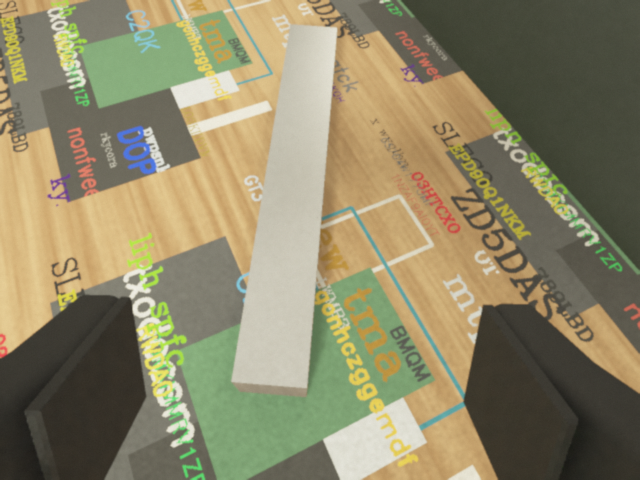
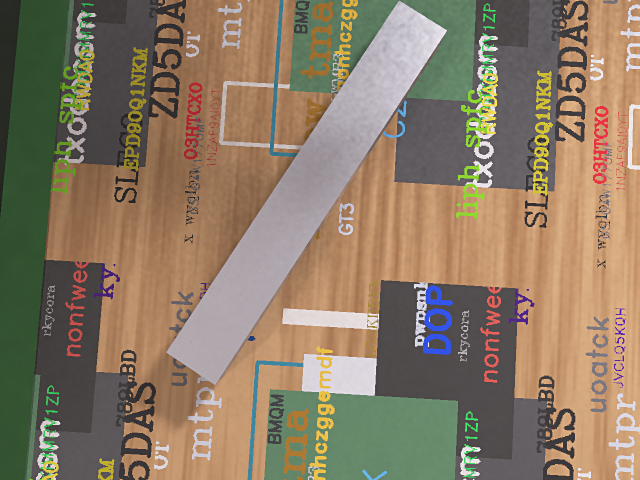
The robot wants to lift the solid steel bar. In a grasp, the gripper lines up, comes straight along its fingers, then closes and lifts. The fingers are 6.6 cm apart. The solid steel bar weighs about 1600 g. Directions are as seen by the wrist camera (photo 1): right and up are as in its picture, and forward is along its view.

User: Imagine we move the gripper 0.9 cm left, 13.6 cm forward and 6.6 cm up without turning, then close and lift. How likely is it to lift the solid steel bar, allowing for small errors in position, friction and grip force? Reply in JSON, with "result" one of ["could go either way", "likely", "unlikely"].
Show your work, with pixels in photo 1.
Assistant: Open fingertips: (233, 153) and (361, 157)
Their height above the table: 4.3 cm
Way in: clear.
Between the pads: nothing. They close 0.8 cm to the side of it.
Answer: {"result": "unlikely"}

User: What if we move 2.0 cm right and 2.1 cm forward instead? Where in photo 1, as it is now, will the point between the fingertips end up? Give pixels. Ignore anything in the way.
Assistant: (391, 329)

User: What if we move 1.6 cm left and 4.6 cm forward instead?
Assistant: (259, 312)
